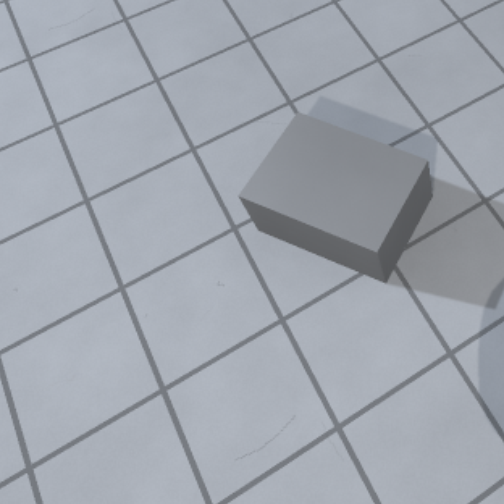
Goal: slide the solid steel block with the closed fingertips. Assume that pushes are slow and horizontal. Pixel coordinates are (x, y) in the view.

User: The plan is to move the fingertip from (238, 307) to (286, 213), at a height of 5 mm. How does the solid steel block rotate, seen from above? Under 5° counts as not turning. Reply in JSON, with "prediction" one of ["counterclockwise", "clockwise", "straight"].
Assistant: {"prediction": "clockwise"}
